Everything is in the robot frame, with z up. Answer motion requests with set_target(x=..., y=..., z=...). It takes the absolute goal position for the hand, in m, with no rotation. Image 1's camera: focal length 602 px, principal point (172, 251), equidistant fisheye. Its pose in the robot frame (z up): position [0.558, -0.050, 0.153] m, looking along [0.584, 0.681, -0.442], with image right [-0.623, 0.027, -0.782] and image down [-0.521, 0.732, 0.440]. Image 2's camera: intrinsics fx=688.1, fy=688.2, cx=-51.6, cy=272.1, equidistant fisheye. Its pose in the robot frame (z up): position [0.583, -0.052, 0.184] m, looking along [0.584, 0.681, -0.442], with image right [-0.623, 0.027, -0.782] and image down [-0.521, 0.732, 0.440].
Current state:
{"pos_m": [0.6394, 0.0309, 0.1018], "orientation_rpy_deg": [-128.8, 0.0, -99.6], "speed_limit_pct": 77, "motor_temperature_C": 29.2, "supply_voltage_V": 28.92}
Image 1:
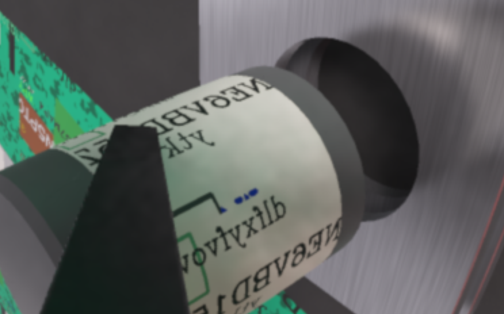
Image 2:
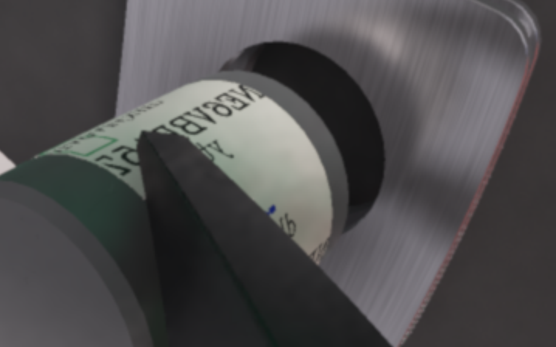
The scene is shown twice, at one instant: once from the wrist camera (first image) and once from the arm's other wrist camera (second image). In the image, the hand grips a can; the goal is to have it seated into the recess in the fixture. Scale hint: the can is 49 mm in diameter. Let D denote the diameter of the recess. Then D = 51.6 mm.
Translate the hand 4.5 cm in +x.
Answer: set_target(x=0.6844, y=0.0309, z=0.1018)

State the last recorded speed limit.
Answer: 77%
